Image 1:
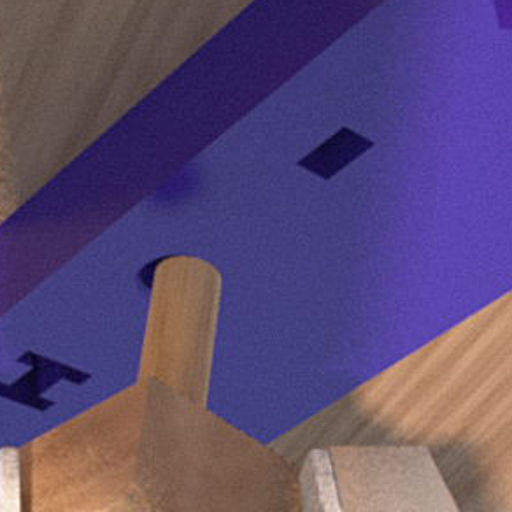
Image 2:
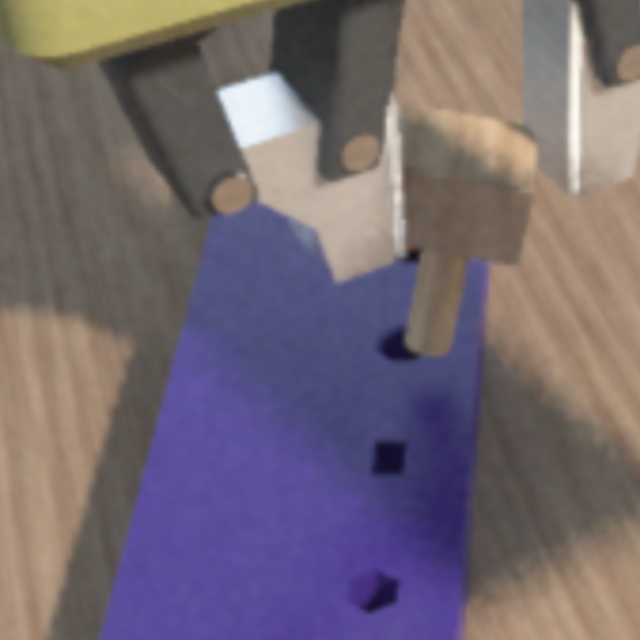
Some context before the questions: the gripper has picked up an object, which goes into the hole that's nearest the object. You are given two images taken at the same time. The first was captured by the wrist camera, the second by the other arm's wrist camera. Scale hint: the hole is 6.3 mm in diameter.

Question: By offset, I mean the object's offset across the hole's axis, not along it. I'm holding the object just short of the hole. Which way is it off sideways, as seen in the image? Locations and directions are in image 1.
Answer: Right.
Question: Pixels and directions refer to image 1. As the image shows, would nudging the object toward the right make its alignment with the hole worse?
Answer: Yes
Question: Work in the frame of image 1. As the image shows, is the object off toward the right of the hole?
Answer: Yes
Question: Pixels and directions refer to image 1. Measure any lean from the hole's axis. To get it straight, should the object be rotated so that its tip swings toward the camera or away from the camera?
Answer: Toward the camera
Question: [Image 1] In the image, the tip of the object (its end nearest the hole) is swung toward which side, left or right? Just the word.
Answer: right
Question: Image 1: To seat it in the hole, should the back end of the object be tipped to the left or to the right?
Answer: right
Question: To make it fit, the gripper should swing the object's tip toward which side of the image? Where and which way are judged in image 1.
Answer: Left
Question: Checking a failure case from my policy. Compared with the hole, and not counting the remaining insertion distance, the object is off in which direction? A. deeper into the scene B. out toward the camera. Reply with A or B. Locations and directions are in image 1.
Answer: B
